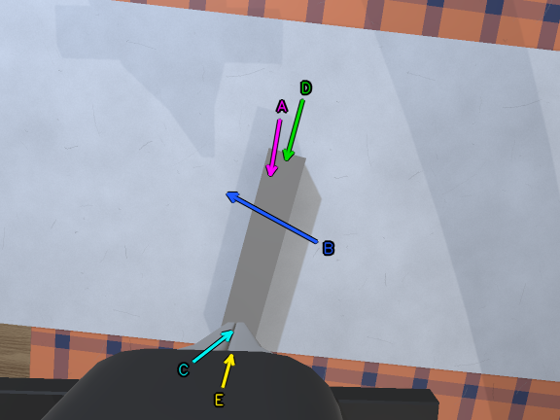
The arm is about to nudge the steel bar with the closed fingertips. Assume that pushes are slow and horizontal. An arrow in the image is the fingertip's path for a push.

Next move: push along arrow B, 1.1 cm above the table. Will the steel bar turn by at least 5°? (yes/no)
yes

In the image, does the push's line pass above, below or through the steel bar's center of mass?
Above it

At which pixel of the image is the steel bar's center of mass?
(257, 263)

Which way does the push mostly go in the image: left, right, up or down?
left
